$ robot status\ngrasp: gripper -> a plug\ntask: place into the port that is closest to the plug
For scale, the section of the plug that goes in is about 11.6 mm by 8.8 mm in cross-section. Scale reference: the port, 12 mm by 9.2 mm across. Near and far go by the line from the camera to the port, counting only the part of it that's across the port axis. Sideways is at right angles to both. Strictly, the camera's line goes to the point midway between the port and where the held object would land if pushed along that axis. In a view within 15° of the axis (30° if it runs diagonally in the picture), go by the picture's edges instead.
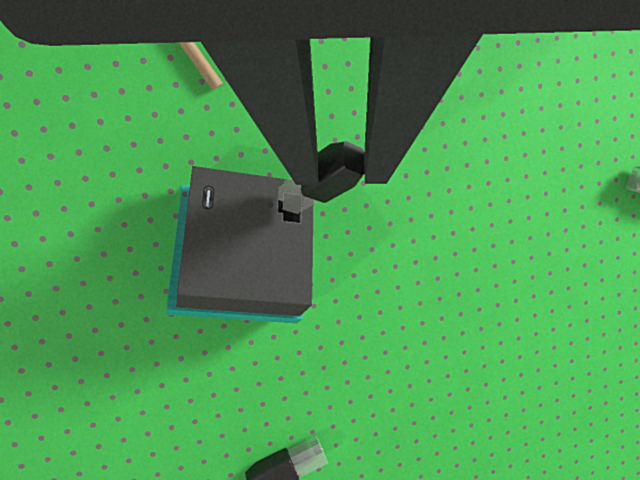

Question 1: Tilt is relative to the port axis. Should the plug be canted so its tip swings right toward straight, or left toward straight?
Right
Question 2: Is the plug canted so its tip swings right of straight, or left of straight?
Left
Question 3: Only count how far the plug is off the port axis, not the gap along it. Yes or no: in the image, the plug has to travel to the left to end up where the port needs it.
No
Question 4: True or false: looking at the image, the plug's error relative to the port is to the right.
False
